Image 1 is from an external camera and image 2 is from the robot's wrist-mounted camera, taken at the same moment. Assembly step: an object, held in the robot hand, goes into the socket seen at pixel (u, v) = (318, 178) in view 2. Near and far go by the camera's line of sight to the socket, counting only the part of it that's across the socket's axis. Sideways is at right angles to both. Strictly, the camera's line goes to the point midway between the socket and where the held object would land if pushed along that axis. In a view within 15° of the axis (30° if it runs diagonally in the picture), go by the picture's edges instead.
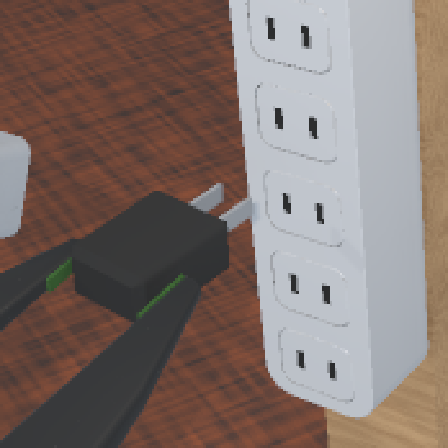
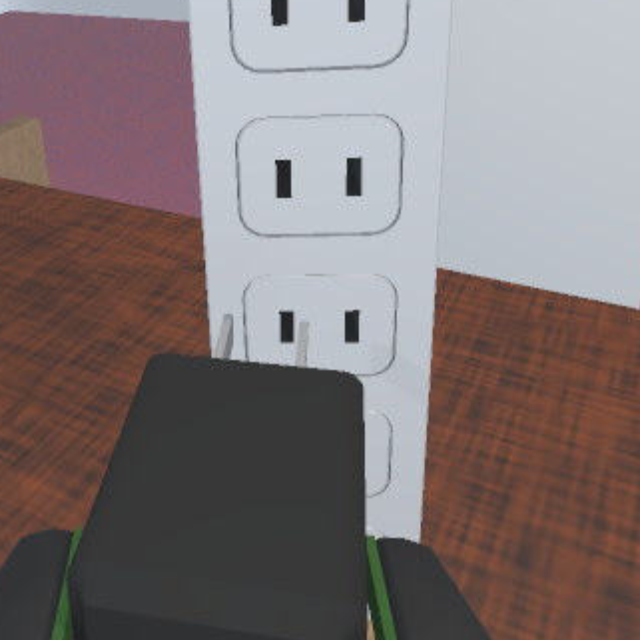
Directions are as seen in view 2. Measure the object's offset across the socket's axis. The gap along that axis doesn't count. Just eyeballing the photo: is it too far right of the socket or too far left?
It's too far left.
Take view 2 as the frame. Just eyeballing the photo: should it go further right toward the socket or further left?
It should go further right.
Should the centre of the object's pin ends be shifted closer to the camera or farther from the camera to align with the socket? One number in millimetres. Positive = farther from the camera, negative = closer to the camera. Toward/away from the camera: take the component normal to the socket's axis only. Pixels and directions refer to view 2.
-19
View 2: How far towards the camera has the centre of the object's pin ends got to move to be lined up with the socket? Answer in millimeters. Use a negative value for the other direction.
19
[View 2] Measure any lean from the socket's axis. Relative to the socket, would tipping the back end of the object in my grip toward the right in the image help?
Yes
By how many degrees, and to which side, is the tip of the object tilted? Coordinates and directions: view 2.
6° to the right
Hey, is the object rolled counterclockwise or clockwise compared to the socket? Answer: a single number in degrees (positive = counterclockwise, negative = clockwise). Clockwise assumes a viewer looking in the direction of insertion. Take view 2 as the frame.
-3
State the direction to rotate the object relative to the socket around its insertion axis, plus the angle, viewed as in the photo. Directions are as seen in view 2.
counterclockwise, 3°
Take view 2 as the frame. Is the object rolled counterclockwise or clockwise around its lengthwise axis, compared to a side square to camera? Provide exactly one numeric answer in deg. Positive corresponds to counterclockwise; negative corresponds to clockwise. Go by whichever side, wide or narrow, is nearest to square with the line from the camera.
7
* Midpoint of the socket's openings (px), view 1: (296, 123)
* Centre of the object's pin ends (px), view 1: (236, 197)
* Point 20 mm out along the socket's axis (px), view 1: (259, 153)
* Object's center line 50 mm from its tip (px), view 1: (127, 273)
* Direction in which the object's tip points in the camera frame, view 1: [0.73, -0.47, 0.50]
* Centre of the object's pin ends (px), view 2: (265, 332)
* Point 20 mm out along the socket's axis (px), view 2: (326, 227)
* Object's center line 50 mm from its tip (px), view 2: (222, 582)
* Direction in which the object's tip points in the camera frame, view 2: [0.20, -0.40, 0.90]
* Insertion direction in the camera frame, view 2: [0.10, -0.40, 0.91]
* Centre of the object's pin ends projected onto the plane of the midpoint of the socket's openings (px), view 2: (265, 271)
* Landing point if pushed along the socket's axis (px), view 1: (273, 167)
